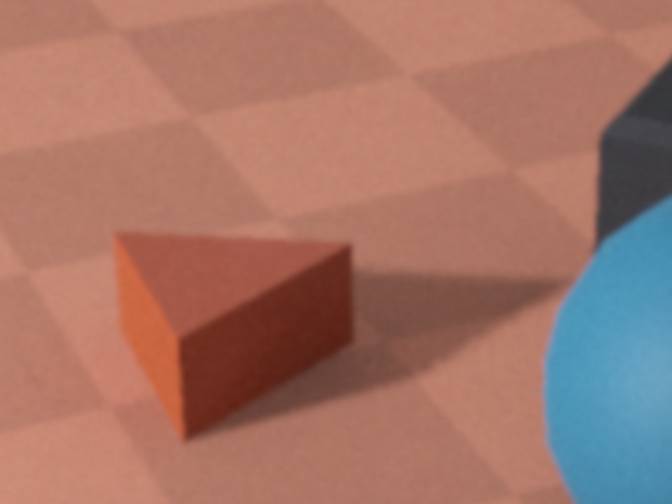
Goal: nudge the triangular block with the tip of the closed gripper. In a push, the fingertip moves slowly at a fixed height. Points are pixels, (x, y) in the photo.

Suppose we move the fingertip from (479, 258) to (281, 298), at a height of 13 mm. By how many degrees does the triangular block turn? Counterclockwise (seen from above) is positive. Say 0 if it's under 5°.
0
